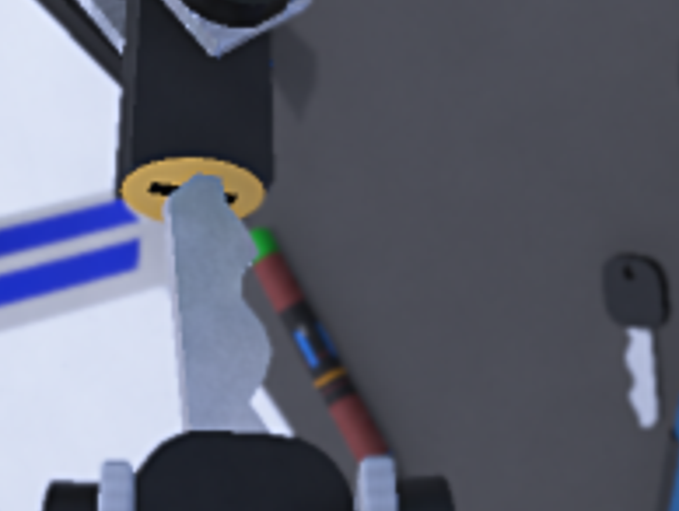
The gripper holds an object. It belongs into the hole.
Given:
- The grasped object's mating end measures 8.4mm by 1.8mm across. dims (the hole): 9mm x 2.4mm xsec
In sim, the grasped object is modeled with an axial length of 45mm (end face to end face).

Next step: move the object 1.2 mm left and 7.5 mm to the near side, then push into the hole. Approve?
No. That move goes the wrong way. Tilt the object's back end 6° left and 5° to the far side, pivoting on its tip. Roll it 5° counterclockwise, as seen from its back end. Shift the object 1.2 mm left and 7.5 mm to the far side. Then slide it straight in.
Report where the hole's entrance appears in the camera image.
(192, 193)
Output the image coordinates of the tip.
(205, 180)
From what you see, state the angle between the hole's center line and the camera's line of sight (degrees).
61
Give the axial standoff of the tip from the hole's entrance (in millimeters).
2.6
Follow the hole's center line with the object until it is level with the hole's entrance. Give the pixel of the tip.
(205, 156)
